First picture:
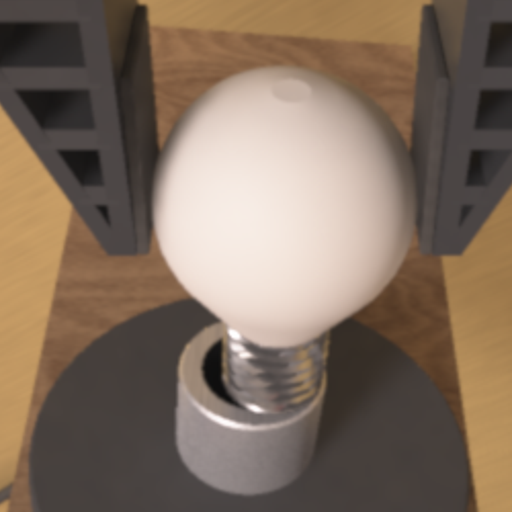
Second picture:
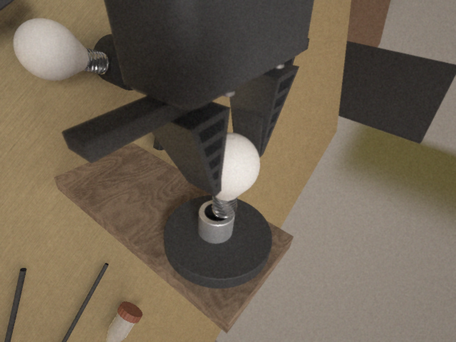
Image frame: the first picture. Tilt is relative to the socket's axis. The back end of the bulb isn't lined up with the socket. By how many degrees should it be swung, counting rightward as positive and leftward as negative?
+2°
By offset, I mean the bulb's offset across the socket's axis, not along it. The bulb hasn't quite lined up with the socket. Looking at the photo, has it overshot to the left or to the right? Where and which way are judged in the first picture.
It has overshot to the right.
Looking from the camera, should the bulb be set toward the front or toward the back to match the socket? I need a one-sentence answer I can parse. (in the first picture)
It should be set toward the back.
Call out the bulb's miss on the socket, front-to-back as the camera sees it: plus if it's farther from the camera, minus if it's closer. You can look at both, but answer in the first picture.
-2.6 mm
